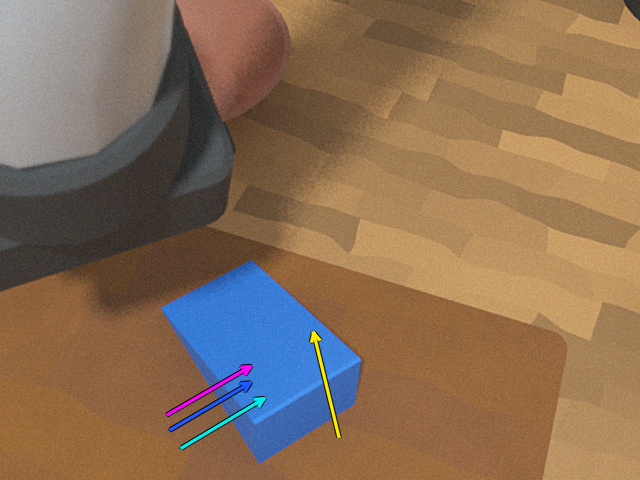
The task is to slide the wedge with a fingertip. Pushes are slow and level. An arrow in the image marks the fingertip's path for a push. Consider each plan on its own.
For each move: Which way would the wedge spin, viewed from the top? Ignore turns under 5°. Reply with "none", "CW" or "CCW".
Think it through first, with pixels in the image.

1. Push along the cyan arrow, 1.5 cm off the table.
Center of mass: (269, 363)
Path: (181, 447) to (263, 398)
Looking along the push, its line passes 1.3 cm right of the center of mass.
Pushing on the right turns it counterclockwise.
Answer: CCW

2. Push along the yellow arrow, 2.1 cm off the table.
Center of mass: (269, 363)
Path: (338, 436) to (313, 332)
Looking along the push, its line passes 2.3 cm right of the center of mass.
Pushing on the right turns it counterclockwise.
Answer: CCW
